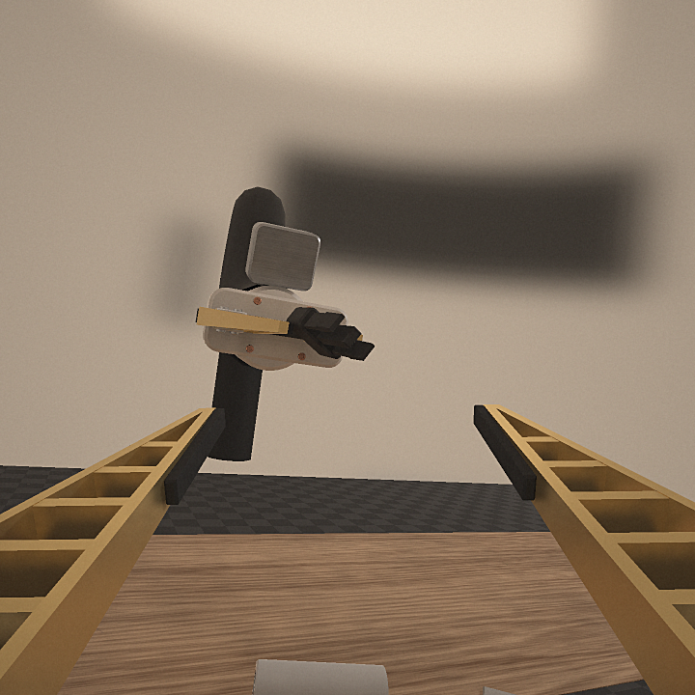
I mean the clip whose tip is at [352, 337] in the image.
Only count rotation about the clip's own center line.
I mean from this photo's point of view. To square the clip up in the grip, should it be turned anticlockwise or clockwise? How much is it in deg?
Anticlockwise, 32 degrees
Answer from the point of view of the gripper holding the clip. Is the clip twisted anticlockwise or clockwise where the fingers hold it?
Anticlockwise
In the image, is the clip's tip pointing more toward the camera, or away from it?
Toward
